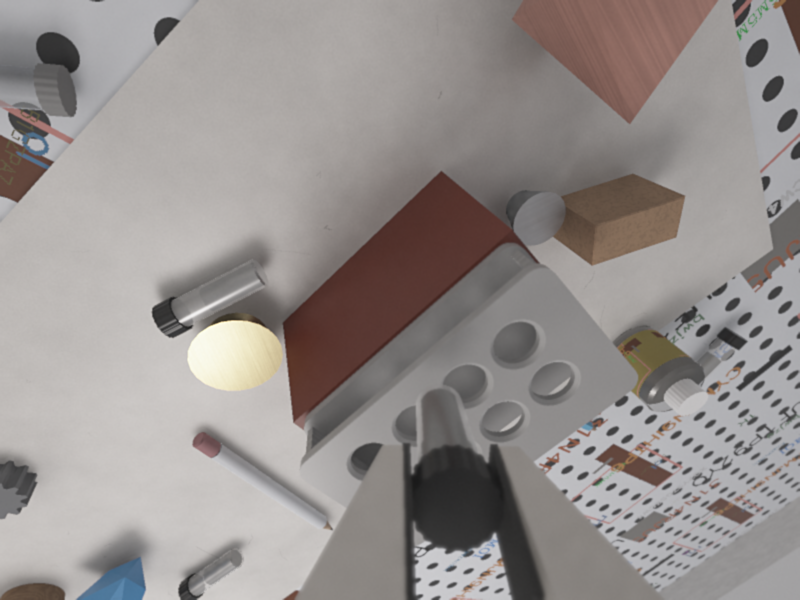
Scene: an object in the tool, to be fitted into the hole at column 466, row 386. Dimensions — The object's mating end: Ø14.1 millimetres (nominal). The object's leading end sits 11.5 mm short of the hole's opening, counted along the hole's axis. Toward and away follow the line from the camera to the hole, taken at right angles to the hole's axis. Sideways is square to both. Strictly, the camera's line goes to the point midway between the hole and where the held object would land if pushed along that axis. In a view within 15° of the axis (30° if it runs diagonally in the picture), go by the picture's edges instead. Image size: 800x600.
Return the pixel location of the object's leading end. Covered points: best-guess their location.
(438, 405)
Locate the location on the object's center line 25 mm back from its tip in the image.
(445, 443)
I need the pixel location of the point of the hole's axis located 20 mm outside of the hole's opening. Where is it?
(485, 426)
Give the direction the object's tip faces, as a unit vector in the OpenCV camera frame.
[0.05, -0.15, 0.99]
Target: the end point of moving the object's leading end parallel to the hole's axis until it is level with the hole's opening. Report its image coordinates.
(431, 383)
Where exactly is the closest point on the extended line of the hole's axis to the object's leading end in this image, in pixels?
(476, 408)
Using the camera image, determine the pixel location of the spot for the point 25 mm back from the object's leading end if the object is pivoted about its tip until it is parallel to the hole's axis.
(459, 466)
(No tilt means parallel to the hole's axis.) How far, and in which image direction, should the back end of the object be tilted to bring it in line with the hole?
2.5° to the right
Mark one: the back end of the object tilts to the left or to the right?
left
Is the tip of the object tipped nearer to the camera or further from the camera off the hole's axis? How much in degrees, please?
further, 17.5 deg
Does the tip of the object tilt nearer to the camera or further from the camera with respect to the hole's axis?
further
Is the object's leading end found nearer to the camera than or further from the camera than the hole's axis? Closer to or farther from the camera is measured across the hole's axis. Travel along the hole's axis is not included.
nearer
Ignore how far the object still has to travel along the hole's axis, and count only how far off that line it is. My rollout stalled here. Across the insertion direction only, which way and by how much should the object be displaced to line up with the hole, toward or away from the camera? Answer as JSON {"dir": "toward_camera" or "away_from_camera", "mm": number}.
{"dir": "away_from_camera", "mm": 6.3}
